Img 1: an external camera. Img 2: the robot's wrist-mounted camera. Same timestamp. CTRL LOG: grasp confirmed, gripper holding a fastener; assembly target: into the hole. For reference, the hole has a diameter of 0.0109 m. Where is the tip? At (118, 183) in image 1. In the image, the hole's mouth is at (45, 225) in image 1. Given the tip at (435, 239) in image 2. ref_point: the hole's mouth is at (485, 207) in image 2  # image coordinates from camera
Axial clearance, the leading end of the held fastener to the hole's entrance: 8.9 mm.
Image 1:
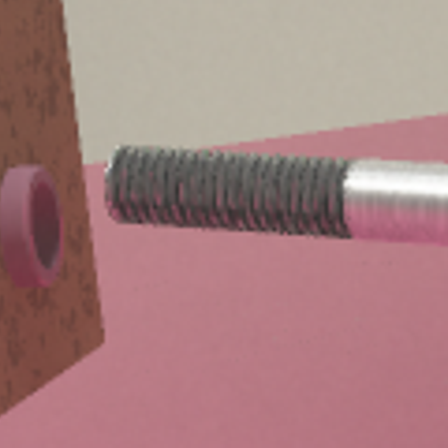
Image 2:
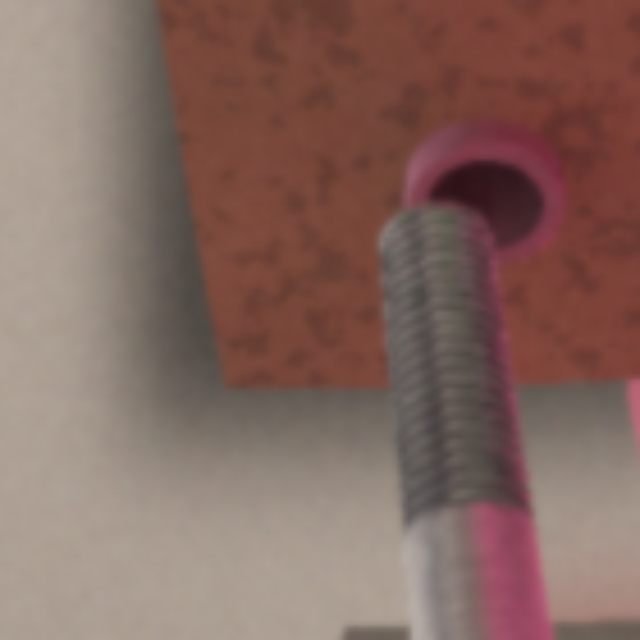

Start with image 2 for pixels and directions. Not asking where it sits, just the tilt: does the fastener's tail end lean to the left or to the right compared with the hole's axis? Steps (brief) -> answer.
Tip at (435, 239)
30 mm back along its center line: (468, 525)
If it were straight, that would be at (422, 496)
The difference has a component of 46.7 px to the right
At about 13.8 px/mm, that's 46.7 / 13.8 = 3.4 mm
Its tail end leans asin(3.4 / 30) = 7° that way, so its tip points to the left
Final answer: Right
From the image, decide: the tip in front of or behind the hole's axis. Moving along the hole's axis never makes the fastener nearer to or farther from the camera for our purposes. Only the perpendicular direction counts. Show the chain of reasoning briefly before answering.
Image 2: tip at (435, 239), hole at (485, 207)
Image 1: tip at (118, 183), hole at (45, 225)
Let g be the gap along the axis, d the offset away from image 2's camera, and s the offset to the right in image 2
s ≈ -4.3 mm
In image 2 it looks 2.9 mm out along the axis: 0.61 g + 0.79 d + 0.02 s = 2.9
In image 1 it looks 9.4 mm out along the axis: 0.95 g - 0.31 d + 0.02 s = 9.4
Solving: g = 9.0 mm, d = -3.1 mm
Final answer: In front
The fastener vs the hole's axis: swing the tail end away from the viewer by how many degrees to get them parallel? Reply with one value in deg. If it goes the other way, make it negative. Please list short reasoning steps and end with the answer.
If it were straight, the fastener would be seen about 39° from end-on
It's seen about 46° from end-on
Its tail end leans 46 - 39 = 7° away from the viewer, so its tip points toward the viewer
Final answer: -7
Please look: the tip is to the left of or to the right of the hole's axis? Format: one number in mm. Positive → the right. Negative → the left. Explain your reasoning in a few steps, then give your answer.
Tip at (435, 239), hole at (485, 207)
Gap along the axis ≈ 8.9 mm
Pushed straight in, it lands at (438, 177)
Its miss has a component of 47.4 px to the left
Scale that way ≈ 10.99 px/mm
Offset = 47.4 / 10.99 = 4.3 mm
Final answer: -4.3
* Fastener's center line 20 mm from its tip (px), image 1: (270, 193)
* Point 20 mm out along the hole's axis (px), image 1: (201, 215)
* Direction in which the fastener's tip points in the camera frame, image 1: [-0.87, 0.02, 0.48]
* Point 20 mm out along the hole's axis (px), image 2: (483, 354)
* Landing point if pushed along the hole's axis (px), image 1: (50, 188)
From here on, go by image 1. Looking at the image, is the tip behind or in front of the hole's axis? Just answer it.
Behind
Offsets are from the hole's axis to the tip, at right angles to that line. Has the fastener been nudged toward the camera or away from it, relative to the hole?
Away from it
